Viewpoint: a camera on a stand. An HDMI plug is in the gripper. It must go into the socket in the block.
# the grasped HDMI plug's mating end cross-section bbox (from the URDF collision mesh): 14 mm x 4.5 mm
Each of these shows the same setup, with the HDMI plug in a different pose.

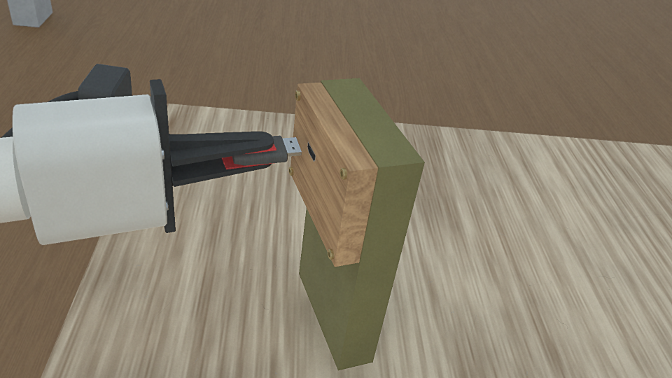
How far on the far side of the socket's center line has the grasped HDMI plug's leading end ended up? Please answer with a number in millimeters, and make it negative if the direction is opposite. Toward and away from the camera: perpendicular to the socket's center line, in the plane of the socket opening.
-13.5
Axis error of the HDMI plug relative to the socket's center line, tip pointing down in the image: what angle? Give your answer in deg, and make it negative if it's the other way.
1.0
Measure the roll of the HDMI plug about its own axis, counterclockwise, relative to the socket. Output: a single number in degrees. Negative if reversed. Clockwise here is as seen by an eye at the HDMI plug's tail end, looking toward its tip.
-4.4
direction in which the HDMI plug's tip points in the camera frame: [0.95, -0.10, 0.29]

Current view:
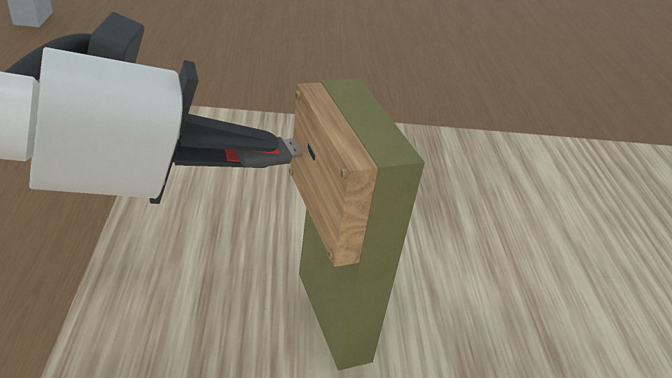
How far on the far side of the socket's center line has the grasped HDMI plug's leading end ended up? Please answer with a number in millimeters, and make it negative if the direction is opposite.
1.3
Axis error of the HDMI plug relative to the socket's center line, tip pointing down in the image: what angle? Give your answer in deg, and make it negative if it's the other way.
-0.5
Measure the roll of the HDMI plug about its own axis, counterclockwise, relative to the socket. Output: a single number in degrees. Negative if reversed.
-10.9
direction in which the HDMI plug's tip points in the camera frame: [0.82, -0.13, 0.55]
